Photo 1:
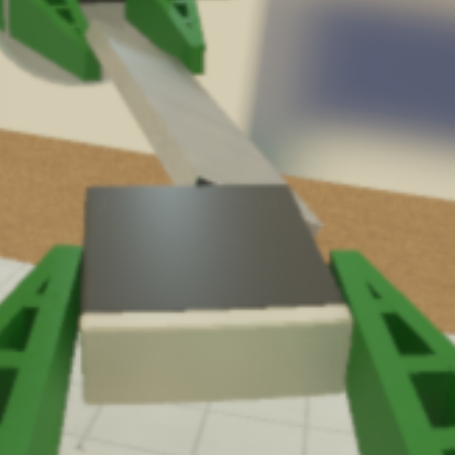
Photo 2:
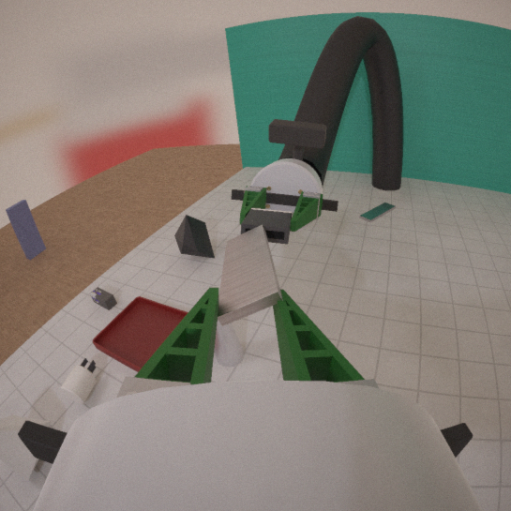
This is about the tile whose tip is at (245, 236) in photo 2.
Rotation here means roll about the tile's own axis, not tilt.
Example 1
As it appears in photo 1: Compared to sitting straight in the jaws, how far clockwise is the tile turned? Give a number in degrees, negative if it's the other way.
+28

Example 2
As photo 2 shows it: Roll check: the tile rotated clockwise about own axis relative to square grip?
No

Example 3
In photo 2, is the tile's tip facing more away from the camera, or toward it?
Away

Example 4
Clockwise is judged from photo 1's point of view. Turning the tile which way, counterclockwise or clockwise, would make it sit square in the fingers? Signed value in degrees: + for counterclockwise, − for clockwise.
+28
